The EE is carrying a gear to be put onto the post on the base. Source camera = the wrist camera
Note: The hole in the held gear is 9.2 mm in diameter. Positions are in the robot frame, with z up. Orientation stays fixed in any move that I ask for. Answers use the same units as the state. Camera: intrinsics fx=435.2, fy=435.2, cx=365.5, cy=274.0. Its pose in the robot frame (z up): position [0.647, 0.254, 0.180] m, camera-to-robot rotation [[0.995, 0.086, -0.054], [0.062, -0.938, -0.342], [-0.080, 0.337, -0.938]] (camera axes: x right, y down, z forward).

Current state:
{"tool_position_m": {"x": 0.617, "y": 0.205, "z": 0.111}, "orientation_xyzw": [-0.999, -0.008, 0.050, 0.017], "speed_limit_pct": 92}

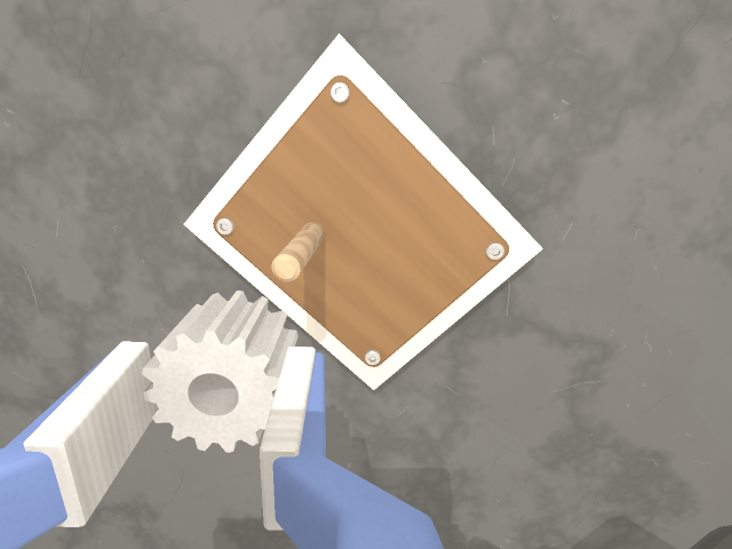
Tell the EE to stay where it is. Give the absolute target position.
{"x": 0.617, "y": 0.205, "z": 0.111}

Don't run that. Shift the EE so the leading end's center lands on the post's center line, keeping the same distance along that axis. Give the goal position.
{"x": 0.617, "y": 0.209, "z": 0.111}
